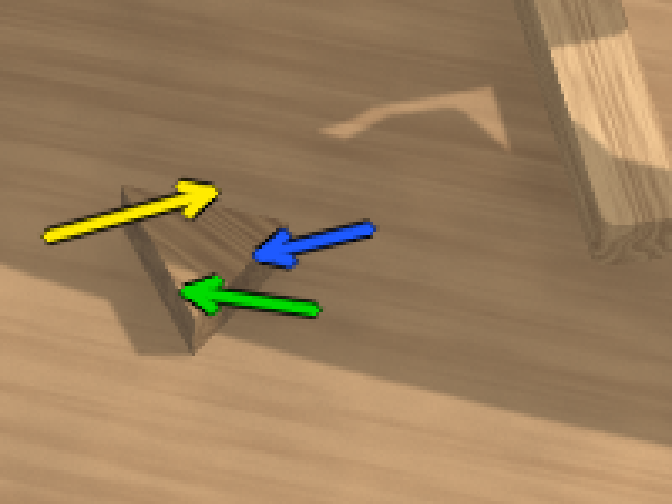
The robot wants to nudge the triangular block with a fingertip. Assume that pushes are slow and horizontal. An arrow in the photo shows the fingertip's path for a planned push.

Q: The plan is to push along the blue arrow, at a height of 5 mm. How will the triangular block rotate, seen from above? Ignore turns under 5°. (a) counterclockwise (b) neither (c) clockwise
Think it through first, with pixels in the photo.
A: The push goes from [368, 228] to [261, 254].
In the photo, it goes mostly left.
The center of mass is at [200, 260]. Projected to the push's height, it's at [199, 270].
The push's line passes through the center of mass.
Pushing left, through the center of mass, slides it with almost no turn.
Answer: b
